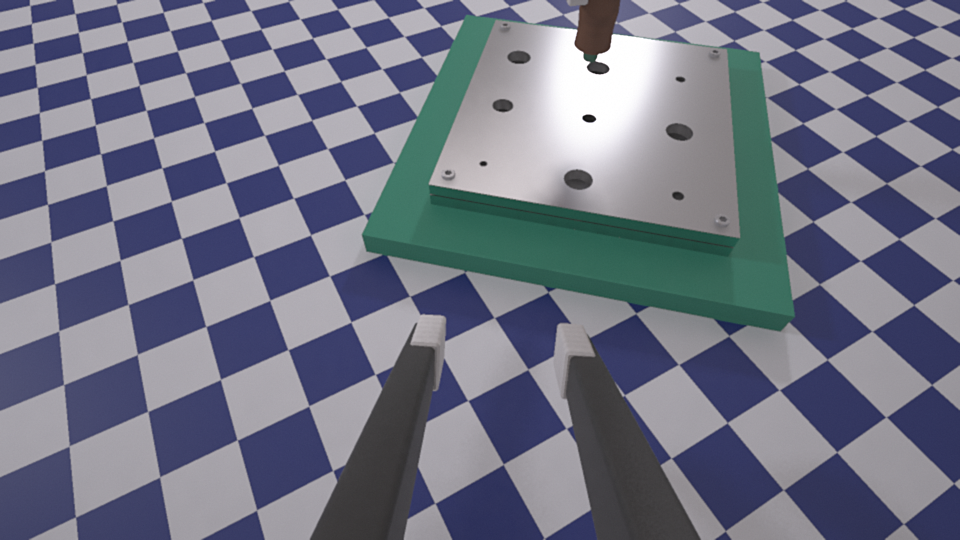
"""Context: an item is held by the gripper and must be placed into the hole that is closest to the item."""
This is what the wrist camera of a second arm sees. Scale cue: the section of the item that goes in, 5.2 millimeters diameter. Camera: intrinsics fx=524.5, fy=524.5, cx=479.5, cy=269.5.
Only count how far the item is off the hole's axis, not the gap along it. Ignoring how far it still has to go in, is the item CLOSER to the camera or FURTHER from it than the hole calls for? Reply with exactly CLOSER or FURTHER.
CLOSER
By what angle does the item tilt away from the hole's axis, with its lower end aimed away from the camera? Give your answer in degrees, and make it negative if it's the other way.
0.0
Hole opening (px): (589, 118)
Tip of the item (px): (589, 58)
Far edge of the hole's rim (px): (590, 113)
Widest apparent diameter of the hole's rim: 16 px
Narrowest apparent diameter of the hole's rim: 10 px
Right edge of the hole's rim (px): (596, 119)
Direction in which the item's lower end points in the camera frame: [0.00, 0.58, 0.81]
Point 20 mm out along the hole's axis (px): (598, 71)
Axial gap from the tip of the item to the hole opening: 26 mm
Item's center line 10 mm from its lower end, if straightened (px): (595, 30)
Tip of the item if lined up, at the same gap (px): (601, 57)
